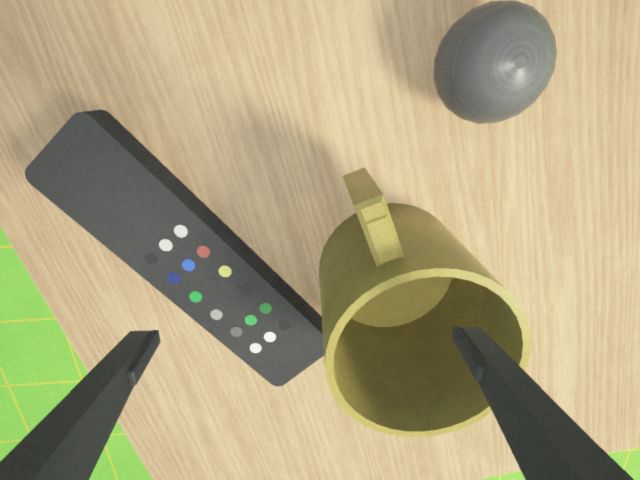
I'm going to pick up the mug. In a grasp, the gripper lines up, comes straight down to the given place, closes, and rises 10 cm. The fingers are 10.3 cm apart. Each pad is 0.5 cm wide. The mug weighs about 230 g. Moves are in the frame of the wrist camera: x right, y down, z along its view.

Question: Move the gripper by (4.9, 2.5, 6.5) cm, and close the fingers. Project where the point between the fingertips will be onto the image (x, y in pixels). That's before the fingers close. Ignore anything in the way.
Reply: (405, 351)

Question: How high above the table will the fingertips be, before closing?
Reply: 5.0 cm

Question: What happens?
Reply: It's held firmly, and lifts cleanly.

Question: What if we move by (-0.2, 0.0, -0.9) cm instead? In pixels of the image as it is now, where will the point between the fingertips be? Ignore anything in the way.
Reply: (301, 340)

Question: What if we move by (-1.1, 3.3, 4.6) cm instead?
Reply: (287, 379)
